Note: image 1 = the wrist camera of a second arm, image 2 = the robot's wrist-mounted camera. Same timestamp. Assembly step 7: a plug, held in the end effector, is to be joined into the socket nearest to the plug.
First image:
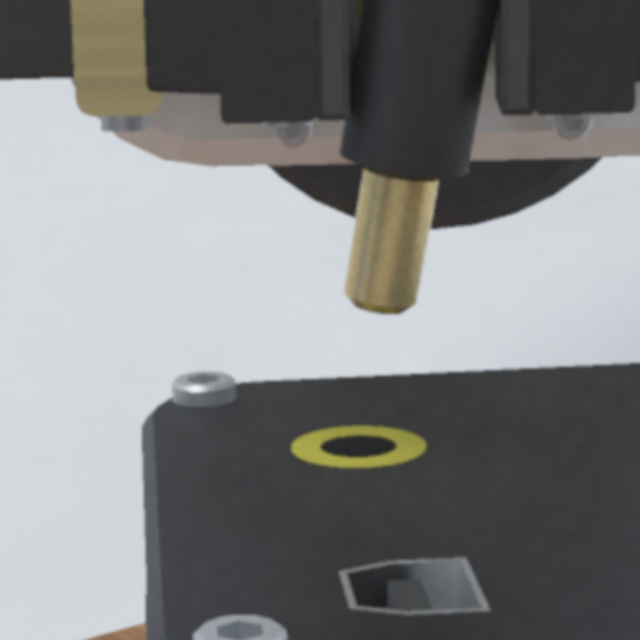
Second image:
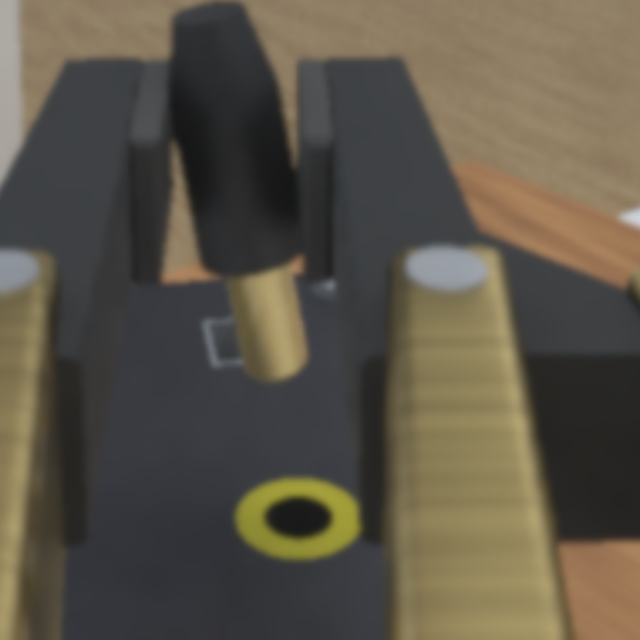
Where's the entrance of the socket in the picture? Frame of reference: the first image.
[358, 446]
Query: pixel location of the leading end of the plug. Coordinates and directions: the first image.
[378, 307]
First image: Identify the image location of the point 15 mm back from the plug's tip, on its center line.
[412, 107]
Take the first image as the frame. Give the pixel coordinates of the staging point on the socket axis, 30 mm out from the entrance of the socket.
[353, 56]
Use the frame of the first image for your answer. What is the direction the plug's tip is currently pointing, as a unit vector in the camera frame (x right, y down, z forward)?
[-0.12, 0.93, 0.33]
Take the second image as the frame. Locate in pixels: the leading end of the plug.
[277, 369]
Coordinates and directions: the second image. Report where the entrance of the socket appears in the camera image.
[298, 517]
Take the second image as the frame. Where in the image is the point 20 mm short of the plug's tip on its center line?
[234, 149]
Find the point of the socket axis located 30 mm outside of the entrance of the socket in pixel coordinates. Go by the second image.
[298, 179]
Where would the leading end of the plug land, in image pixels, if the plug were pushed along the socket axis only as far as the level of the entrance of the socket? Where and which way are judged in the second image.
[277, 497]
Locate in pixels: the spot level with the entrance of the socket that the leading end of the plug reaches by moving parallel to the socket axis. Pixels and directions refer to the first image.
[379, 457]
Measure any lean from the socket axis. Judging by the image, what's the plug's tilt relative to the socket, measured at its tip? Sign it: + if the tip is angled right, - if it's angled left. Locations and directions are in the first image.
-10°
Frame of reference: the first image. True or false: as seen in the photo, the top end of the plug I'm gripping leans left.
False
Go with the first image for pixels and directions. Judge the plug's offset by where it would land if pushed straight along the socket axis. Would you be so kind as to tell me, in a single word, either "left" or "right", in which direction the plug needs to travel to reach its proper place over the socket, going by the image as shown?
left
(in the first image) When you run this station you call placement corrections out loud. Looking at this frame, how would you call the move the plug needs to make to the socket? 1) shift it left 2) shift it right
1
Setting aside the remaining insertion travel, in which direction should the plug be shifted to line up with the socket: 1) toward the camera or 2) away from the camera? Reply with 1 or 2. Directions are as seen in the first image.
2
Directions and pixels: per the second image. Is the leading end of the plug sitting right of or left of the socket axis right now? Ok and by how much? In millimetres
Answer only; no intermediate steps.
2 mm left
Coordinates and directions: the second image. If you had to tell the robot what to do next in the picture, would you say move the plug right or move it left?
I'd say move it right.
